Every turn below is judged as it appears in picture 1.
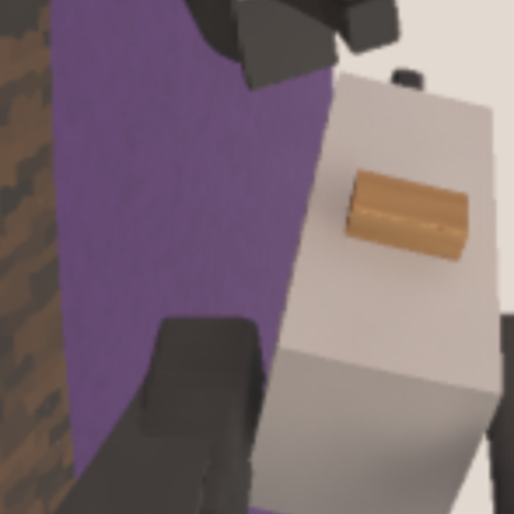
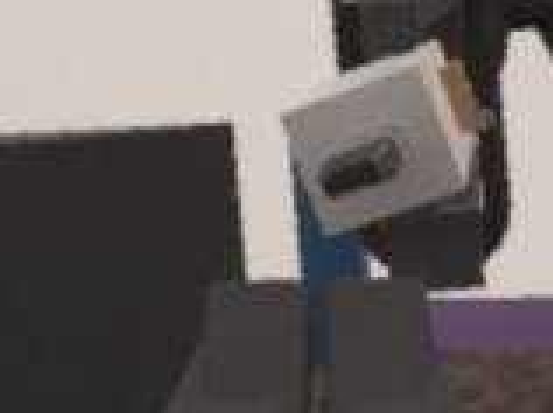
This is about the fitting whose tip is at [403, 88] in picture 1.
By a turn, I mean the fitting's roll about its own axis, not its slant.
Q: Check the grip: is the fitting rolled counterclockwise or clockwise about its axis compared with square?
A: clockwise

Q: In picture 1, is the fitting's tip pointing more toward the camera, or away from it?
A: away
